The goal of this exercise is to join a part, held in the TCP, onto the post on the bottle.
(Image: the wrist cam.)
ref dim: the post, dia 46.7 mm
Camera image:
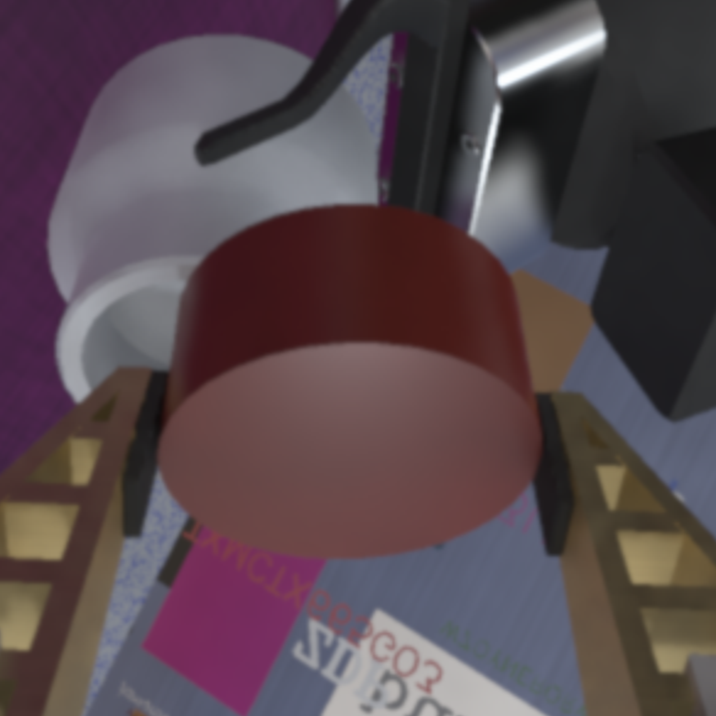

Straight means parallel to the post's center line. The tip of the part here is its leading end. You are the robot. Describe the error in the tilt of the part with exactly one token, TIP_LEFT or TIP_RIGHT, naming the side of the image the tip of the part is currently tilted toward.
TIP_LEFT
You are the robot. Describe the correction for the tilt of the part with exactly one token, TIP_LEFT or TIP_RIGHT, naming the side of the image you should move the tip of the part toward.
TIP_RIGHT
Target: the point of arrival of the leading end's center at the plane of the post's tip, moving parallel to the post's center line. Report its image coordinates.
[350, 299]
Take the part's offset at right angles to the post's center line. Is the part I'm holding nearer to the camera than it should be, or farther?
It's nearer than it should be.
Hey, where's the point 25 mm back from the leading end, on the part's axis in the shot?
[352, 463]
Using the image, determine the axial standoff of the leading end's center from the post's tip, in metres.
0.0057 m
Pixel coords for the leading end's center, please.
[350, 323]
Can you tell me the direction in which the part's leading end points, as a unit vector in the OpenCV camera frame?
[-0.06, -0.66, 0.75]
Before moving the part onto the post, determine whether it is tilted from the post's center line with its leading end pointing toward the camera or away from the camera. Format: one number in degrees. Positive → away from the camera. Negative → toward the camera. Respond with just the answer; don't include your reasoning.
-7
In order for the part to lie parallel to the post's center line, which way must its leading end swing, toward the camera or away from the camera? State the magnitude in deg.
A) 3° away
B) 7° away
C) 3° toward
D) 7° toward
B
